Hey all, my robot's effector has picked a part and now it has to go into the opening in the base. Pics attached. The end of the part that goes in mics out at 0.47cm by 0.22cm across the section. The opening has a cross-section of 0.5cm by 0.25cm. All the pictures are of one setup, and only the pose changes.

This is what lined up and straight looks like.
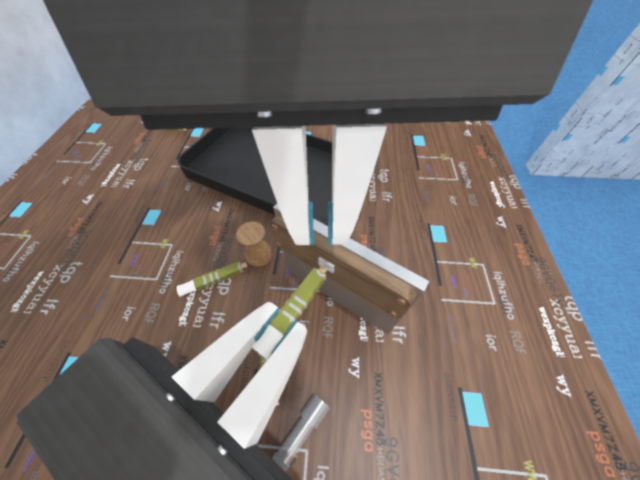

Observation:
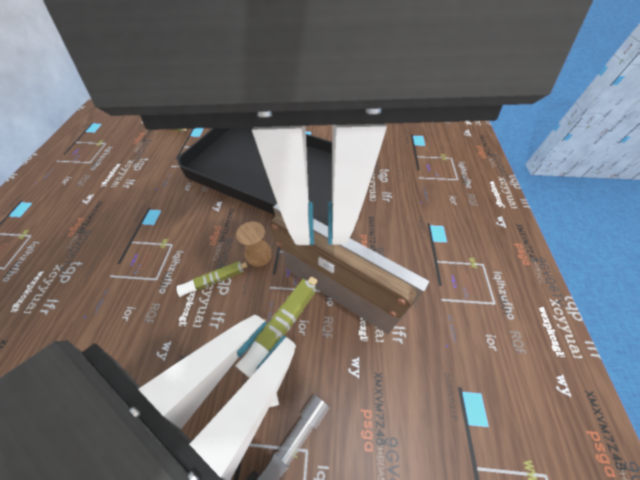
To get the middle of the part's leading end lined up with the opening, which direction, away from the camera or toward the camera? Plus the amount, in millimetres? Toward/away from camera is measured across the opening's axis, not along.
Away, 4.0 mm
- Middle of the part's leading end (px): (314, 279)

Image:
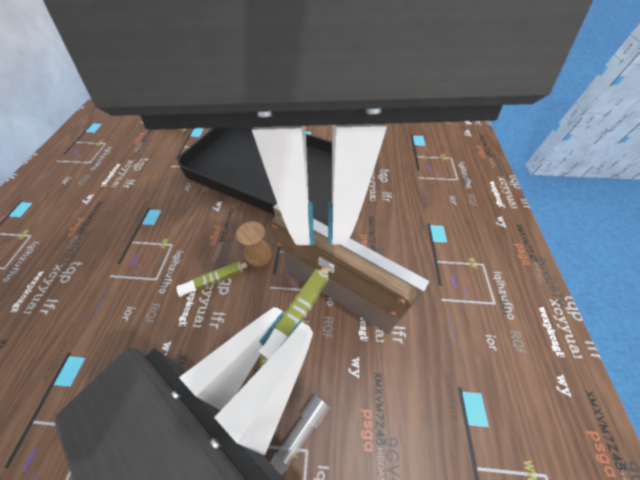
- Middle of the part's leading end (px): (326, 268)

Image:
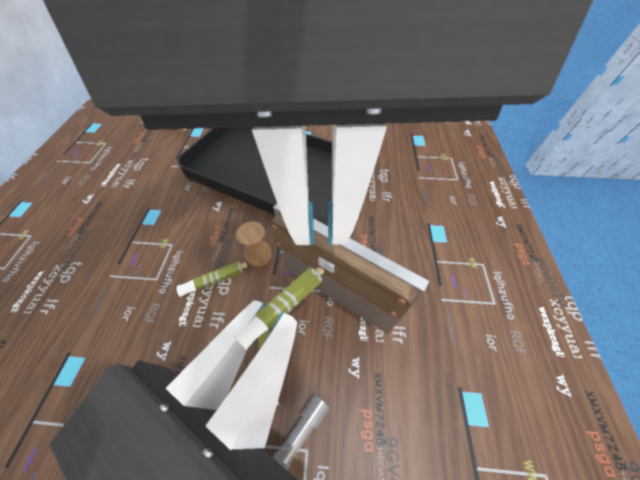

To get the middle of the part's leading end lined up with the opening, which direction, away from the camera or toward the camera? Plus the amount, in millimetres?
Away, 3.3 mm
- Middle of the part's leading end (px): (321, 269)

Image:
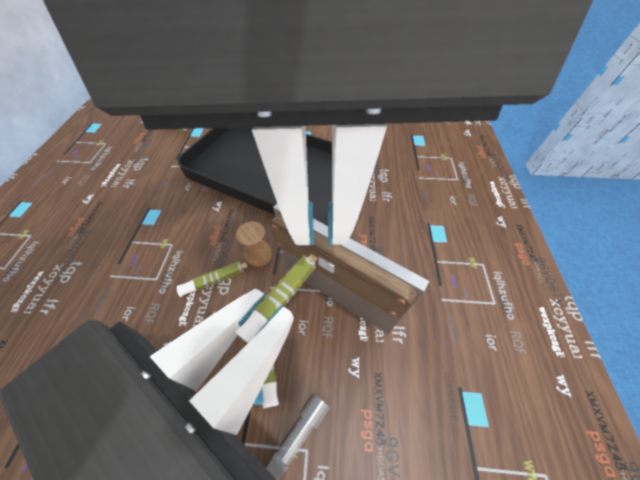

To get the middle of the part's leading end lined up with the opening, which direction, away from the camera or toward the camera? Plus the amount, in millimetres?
Away, 4.3 mm
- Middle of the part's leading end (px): (314, 256)

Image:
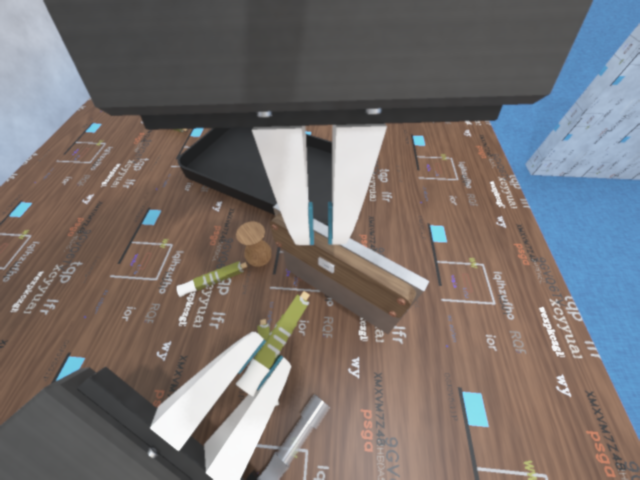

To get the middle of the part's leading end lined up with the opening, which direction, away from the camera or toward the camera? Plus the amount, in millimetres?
Toward, 8.2 mm
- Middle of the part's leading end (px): (306, 293)

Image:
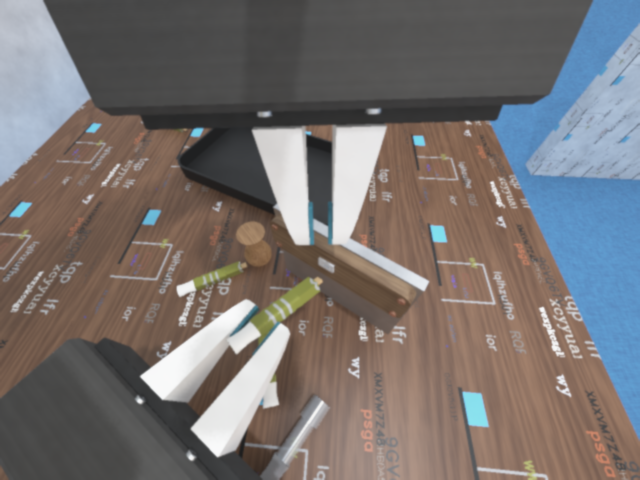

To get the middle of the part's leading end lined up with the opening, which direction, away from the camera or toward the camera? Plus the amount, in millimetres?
Away, 0.6 mm
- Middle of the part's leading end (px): (320, 279)

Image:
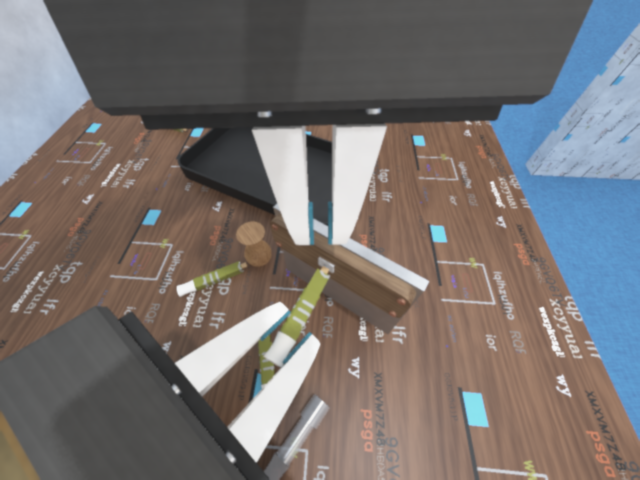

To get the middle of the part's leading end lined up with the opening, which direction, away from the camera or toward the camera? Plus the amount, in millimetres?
Away, 1.1 mm
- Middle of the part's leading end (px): (325, 268)
